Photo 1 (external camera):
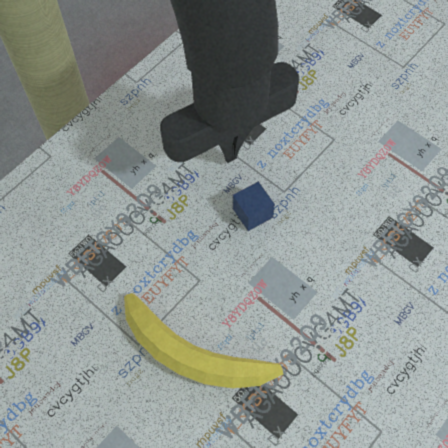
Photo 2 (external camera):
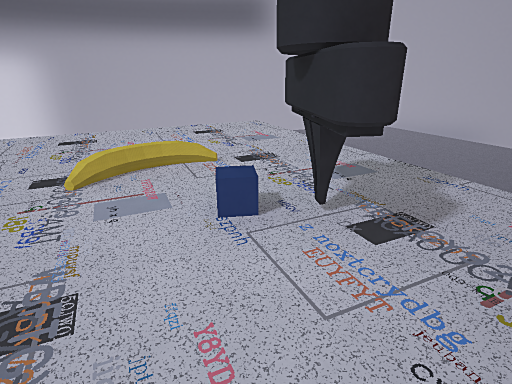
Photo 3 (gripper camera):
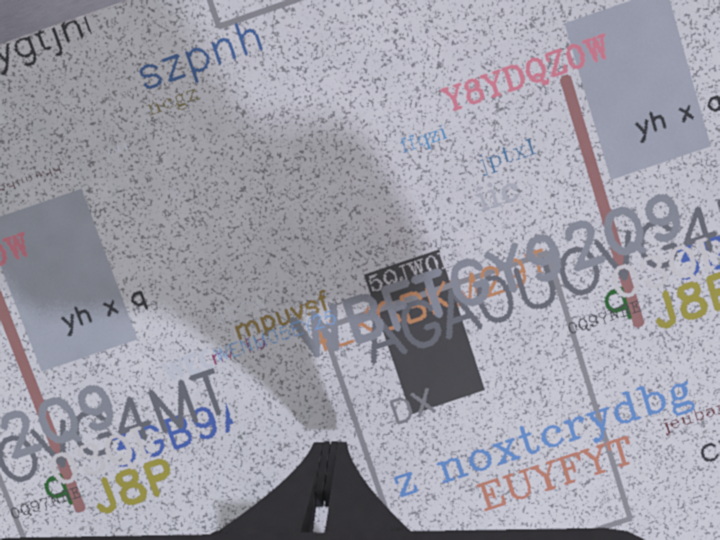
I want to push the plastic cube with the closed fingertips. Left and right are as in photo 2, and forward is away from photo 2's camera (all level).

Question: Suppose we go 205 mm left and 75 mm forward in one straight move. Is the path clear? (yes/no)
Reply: no
